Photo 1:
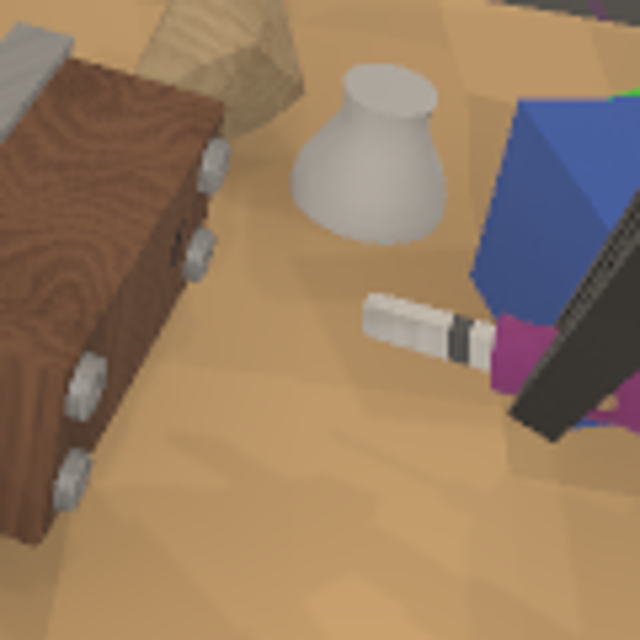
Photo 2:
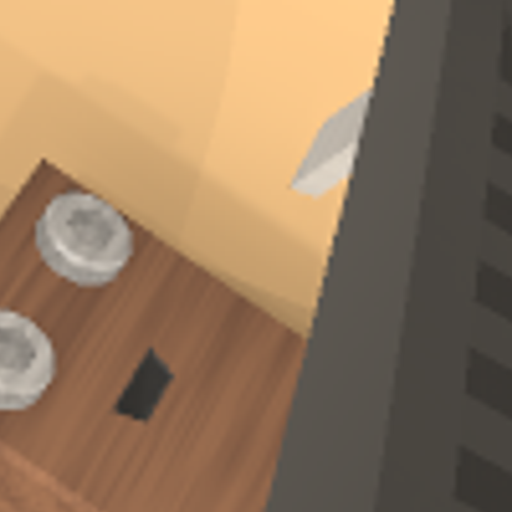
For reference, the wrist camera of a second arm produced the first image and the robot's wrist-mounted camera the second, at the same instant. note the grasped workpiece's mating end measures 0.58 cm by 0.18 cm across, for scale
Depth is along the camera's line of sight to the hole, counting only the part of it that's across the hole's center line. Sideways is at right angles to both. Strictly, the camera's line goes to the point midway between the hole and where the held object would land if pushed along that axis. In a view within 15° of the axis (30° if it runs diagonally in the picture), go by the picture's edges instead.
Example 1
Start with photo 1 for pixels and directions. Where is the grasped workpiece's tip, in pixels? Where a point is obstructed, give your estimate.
x=365, y=315

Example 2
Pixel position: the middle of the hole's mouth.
x=177, y=244

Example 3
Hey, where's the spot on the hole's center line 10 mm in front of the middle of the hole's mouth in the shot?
x=260, y=270

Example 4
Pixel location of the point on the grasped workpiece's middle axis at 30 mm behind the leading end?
x=616, y=387

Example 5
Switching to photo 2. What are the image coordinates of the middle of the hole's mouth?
x=146, y=388

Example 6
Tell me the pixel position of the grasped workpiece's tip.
x=312, y=167

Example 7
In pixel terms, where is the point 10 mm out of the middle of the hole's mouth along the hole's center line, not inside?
x=211, y=299

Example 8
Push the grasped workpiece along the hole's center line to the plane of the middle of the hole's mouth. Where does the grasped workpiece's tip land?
x=155, y=378

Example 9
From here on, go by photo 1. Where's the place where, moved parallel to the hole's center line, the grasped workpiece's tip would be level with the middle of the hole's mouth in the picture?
x=175, y=254

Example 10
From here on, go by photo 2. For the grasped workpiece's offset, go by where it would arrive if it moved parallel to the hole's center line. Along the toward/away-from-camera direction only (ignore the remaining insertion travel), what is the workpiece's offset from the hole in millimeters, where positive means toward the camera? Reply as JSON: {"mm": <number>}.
{"mm": -1}

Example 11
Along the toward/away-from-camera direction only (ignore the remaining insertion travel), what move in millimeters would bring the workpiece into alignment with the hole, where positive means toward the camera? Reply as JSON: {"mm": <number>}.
{"mm": 1}

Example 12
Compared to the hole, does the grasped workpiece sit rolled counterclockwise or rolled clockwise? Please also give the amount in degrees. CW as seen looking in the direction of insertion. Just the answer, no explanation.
Counterclockwise, 4°

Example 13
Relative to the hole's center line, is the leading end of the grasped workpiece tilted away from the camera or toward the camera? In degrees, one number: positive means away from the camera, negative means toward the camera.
11

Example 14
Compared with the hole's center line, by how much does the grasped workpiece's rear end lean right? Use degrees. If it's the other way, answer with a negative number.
12

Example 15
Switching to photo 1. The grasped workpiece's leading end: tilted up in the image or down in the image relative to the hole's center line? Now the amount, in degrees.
Down, 2°

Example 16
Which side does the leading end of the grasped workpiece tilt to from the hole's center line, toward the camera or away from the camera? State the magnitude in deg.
Away, 16°
